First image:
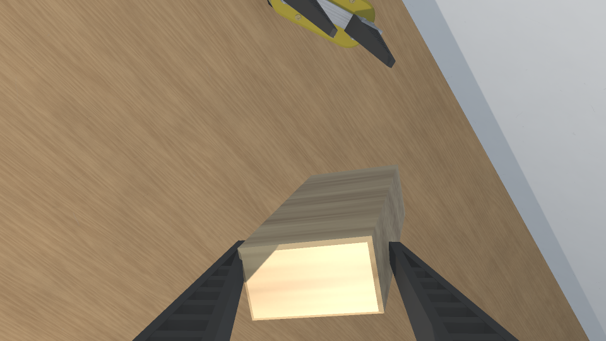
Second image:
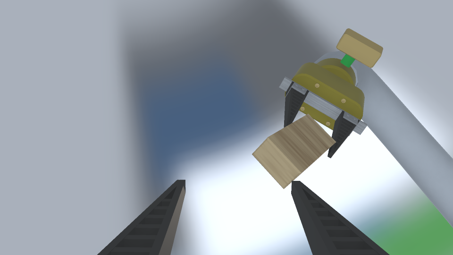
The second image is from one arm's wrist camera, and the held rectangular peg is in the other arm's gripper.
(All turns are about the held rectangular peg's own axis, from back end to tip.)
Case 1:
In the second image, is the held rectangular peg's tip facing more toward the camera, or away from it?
Toward

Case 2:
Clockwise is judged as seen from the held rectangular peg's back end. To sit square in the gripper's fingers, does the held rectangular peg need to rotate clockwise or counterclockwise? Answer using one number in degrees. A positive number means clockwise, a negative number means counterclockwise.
11
